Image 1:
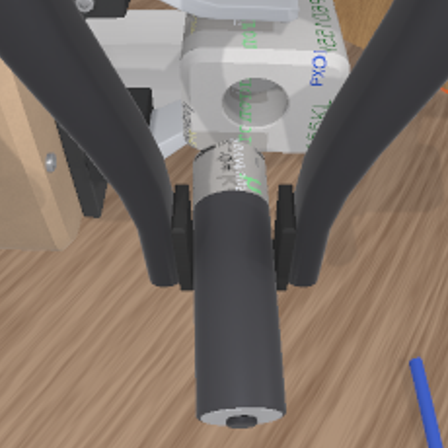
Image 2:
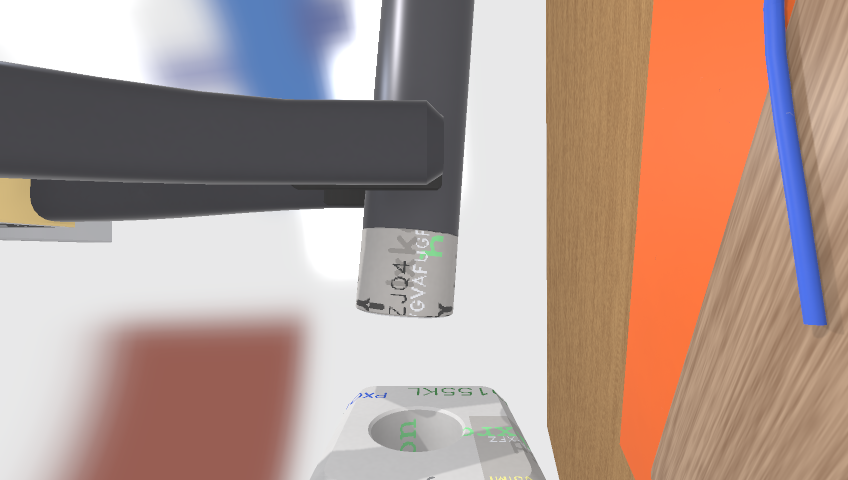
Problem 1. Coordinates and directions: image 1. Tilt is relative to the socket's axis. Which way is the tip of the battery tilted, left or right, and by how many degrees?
Left, 2.4 degrees

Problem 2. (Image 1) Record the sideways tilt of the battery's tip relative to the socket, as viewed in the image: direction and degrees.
Left, 2.4°

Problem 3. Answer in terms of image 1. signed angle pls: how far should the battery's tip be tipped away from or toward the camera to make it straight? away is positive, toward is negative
+4.4°

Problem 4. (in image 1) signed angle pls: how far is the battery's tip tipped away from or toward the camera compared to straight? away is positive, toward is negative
-4.4°

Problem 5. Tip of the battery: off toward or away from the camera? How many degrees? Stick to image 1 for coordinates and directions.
Toward, 4.4°

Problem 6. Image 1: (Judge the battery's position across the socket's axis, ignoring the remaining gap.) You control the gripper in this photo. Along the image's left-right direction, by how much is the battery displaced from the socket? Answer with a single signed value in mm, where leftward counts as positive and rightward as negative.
+5.7 mm

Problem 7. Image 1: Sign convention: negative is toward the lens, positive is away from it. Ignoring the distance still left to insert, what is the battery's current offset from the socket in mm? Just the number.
-2.0
